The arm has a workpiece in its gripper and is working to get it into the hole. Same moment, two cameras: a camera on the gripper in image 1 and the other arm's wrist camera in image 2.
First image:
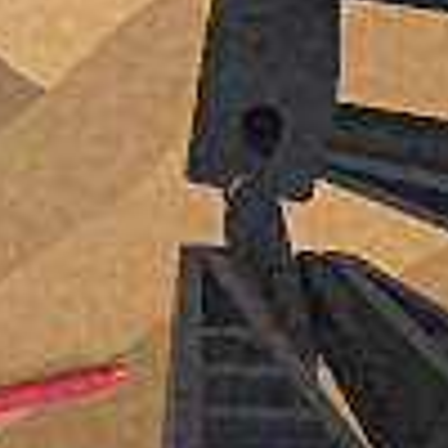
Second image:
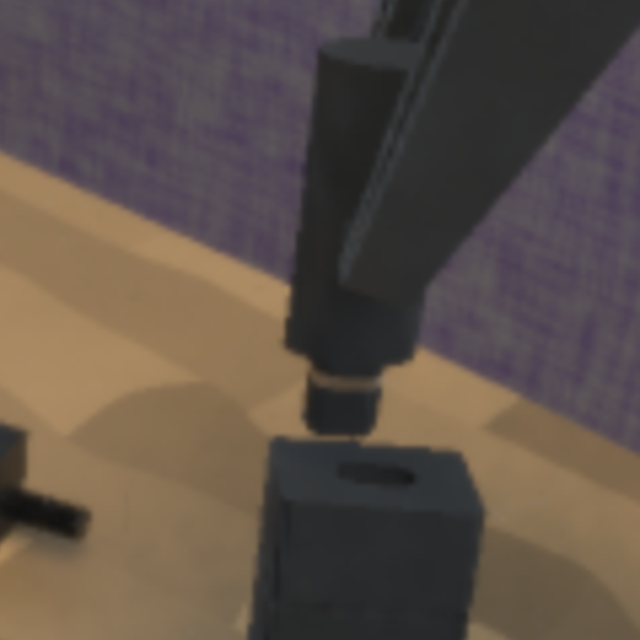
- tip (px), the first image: (240, 171)
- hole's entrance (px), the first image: (260, 132)
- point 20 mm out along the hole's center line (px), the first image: (247, 267)
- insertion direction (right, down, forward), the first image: [0.23, -0.57, 0.79]
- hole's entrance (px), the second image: (375, 474)
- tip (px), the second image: (338, 426)
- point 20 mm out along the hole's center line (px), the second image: (409, 188)
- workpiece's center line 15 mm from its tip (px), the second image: (366, 229)
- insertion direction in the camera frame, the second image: [-0.04, 0.91, 0.41]
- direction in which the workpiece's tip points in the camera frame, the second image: [-0.01, 0.81, 0.59]
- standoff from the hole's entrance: 2.8 mm
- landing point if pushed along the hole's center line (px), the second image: (333, 465)
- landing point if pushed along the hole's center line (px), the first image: (242, 154)
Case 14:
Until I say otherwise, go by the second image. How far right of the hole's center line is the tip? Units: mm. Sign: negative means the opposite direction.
-2.9
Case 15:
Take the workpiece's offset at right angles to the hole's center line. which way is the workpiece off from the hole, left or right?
left
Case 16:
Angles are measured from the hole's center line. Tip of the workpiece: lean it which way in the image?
Right
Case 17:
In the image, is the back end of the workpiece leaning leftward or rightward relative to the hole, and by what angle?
Rightward, 2°
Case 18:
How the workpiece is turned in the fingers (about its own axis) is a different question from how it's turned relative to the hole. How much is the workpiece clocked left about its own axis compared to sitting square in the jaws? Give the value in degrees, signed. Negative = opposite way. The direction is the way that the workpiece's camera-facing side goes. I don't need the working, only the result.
0
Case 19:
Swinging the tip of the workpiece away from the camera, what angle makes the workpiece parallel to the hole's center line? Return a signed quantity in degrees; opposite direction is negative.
-12
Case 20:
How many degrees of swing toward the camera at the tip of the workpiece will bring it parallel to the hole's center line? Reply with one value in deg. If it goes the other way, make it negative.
12
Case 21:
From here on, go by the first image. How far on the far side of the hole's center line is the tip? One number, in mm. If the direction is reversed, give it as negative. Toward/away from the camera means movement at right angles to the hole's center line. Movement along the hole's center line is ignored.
2.6
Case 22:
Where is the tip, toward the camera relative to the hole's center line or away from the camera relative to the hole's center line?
away
